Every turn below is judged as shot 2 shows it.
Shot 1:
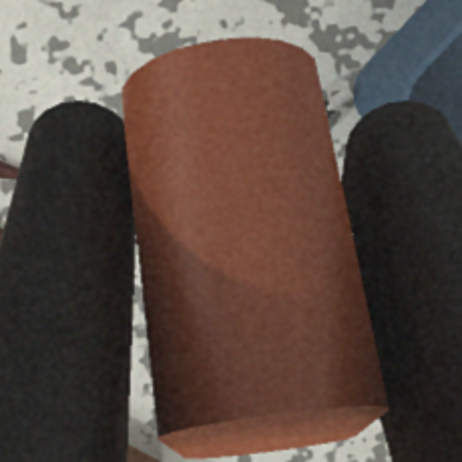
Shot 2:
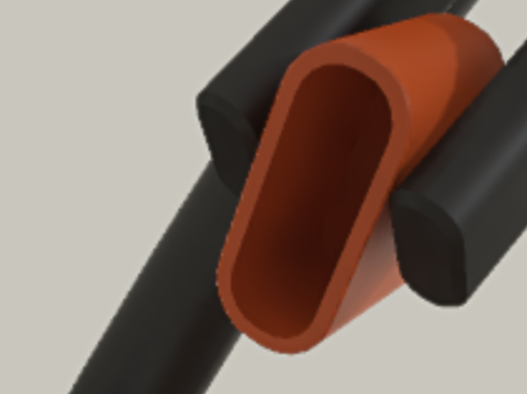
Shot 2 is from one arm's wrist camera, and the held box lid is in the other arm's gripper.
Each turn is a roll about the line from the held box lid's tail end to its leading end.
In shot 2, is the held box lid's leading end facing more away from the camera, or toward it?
toward
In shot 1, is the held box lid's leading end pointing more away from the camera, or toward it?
away
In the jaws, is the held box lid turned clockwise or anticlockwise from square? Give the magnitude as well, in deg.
clockwise, 6°
